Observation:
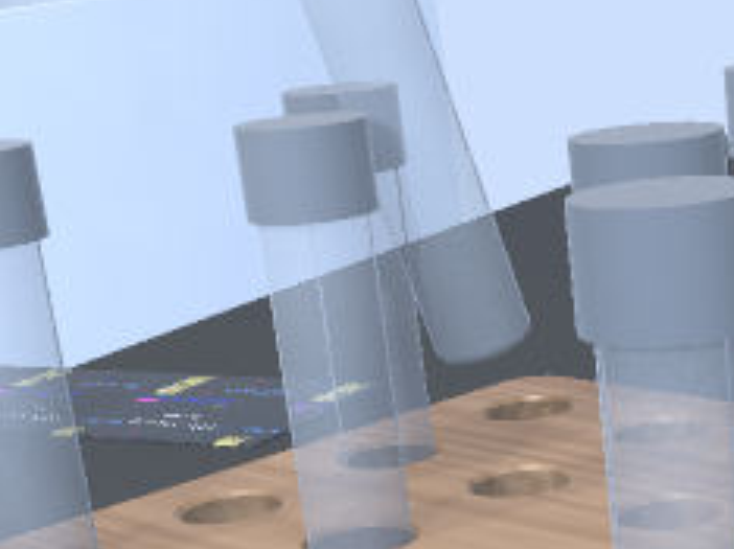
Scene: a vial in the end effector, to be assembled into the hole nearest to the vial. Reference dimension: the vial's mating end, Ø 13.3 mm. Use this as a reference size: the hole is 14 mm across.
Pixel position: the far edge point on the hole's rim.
(518, 466)
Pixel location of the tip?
(485, 342)
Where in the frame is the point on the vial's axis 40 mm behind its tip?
(379, 55)
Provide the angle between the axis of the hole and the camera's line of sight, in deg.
74 deg
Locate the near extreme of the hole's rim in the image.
(522, 494)
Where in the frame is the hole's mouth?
(520, 480)
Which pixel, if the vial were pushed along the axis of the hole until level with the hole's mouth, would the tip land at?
(501, 485)
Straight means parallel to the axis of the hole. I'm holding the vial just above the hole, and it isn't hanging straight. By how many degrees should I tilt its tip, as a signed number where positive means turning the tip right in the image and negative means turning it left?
-13°
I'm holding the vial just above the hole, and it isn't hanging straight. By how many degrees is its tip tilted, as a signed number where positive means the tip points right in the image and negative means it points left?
13°
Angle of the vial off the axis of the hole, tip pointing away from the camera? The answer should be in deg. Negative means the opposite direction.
9
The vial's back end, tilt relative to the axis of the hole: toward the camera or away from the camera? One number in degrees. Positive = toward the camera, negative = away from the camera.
9
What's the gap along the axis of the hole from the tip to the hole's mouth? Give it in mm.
20.1 mm
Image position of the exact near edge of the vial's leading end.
(488, 358)
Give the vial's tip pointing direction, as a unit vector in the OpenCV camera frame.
[0.27, 0.82, 0.50]
